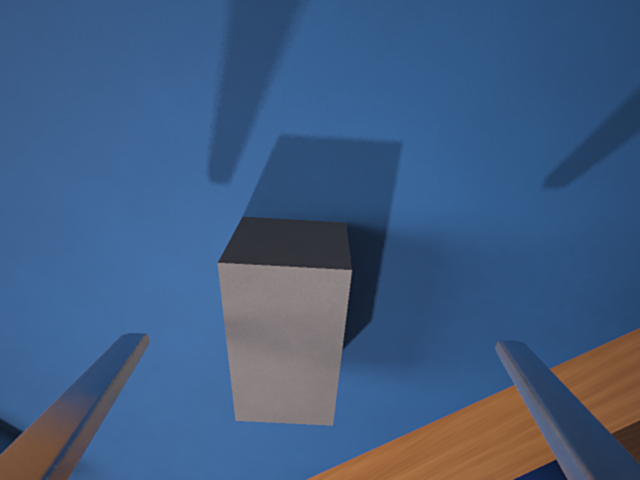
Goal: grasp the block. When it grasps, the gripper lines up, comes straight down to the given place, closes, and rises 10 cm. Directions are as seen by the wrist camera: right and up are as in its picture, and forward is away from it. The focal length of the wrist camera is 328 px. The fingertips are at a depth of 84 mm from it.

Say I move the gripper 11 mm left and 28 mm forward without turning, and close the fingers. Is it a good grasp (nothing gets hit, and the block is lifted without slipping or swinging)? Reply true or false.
true

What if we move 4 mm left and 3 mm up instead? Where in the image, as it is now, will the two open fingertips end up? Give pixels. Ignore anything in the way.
(134, 325) and (481, 332)

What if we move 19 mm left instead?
(73, 338) and (420, 344)

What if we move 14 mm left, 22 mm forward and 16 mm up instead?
(141, 269) and (415, 273)
